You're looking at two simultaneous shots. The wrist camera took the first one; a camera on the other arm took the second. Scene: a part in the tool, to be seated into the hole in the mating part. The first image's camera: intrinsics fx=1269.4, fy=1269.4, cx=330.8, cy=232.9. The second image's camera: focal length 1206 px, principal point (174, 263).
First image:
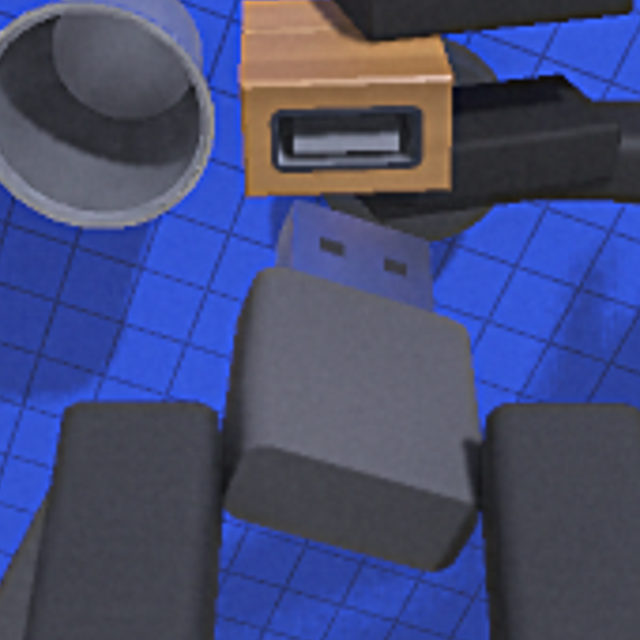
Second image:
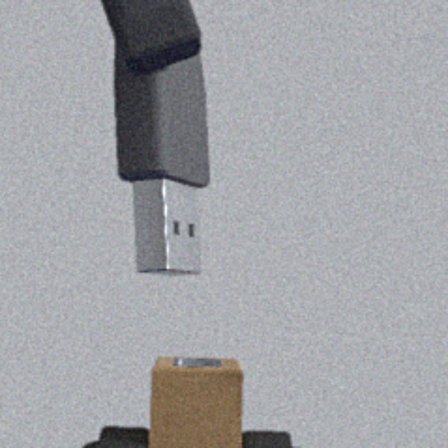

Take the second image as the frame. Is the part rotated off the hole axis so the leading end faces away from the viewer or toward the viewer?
toward

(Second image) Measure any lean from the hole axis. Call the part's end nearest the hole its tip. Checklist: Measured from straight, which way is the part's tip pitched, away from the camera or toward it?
The tip is pitched 4° toward the camera.

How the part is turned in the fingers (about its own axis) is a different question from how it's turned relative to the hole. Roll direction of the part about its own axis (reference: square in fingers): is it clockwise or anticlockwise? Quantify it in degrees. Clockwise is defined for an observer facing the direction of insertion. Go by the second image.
clockwise, 21°

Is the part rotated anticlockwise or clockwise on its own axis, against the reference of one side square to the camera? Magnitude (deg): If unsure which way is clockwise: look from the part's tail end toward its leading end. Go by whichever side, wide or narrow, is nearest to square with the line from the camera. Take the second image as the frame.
clockwise, 22°

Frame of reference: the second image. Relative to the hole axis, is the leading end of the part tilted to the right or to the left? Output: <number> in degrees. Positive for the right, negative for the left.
4

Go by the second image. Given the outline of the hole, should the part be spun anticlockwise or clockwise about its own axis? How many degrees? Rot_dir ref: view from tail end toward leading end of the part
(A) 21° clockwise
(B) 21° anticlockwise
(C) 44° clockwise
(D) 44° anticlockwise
B

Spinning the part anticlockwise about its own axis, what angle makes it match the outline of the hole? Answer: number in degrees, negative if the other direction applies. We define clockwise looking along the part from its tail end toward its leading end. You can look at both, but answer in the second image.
21

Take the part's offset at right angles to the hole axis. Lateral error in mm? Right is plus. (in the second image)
-3.9 mm

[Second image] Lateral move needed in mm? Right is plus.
3.9 mm
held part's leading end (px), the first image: (353, 239)
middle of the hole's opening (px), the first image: (347, 139)
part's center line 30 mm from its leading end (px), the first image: (351, 498)
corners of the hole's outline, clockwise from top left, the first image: (277, 116), (416, 111), (415, 161), (279, 166)
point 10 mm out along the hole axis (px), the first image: (353, 189)
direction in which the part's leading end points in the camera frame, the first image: [0.02, -0.55, 0.84]
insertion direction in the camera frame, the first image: [-0.04, -0.48, 0.88]
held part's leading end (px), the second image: (170, 273)
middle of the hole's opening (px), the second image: (197, 362)
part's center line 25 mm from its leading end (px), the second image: (161, 86)
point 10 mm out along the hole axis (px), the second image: (199, 286)
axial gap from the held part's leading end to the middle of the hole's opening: 11.6 mm
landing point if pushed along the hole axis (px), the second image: (167, 361)
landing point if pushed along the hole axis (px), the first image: (346, 178)
